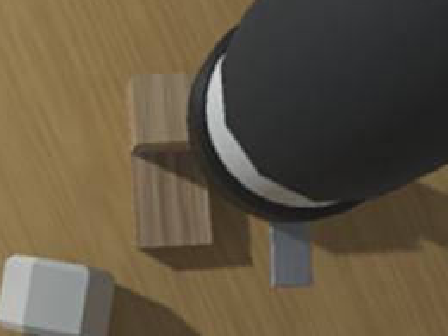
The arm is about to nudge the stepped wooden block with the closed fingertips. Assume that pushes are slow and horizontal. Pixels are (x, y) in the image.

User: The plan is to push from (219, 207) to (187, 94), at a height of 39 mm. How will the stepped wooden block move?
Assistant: It slides, and turns counterclockwise by about 35° (seen from above).
